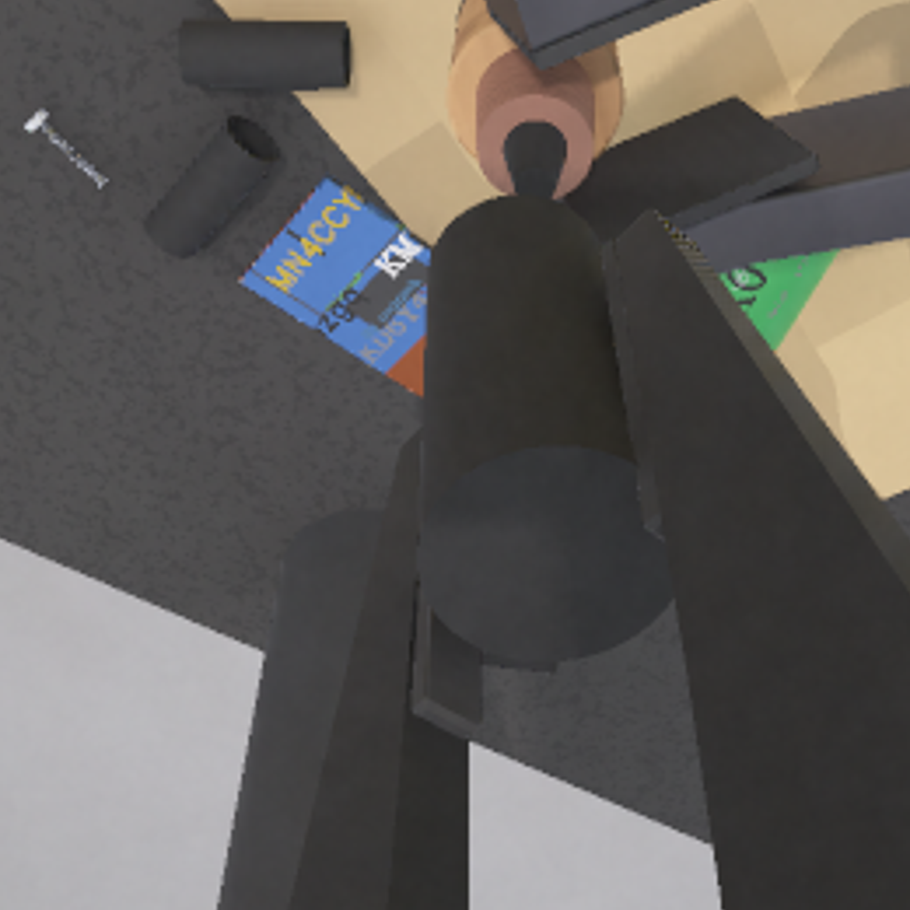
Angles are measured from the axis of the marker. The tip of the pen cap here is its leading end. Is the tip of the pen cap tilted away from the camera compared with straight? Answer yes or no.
yes

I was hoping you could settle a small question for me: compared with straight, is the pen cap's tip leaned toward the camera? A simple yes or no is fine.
No

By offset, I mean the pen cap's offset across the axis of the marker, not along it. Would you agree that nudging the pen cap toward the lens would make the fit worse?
No

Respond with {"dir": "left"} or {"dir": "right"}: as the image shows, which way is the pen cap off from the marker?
{"dir": "left"}

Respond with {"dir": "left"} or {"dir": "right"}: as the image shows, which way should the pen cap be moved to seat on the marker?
{"dir": "right"}

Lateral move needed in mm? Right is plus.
1.7 mm

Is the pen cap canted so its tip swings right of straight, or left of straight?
Left

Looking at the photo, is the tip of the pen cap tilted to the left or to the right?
To the left.

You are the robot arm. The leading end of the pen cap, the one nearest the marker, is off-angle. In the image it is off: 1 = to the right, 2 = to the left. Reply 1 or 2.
2
